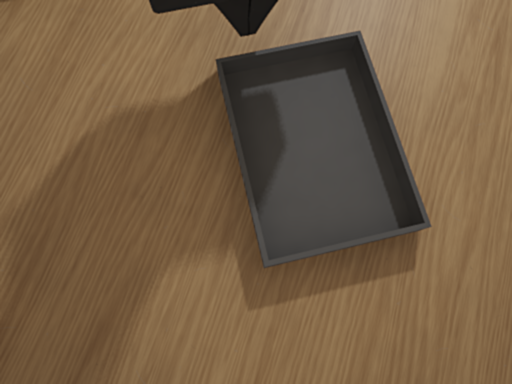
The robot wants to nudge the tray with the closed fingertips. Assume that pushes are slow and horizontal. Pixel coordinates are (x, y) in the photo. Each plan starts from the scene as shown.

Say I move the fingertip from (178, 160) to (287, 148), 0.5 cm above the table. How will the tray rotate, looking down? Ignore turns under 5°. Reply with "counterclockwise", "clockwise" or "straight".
straight

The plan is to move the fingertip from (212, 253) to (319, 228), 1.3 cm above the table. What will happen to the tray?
It slides, and turns counterclockwise by about 25° (seen from above).

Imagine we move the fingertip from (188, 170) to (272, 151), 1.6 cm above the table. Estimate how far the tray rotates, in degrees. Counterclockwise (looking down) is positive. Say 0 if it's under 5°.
0

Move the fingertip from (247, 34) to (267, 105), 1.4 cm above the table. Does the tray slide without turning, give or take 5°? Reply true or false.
false

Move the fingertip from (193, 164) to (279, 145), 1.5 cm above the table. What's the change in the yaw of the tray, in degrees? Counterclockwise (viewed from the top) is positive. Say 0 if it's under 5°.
0

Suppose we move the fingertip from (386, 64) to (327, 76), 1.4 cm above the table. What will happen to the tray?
It slides, and turns counterclockwise by about 20° (seen from above).

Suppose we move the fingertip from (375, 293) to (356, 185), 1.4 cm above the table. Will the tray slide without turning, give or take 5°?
No.

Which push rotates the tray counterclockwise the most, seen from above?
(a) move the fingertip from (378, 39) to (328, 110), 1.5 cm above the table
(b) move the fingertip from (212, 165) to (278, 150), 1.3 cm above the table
(a)
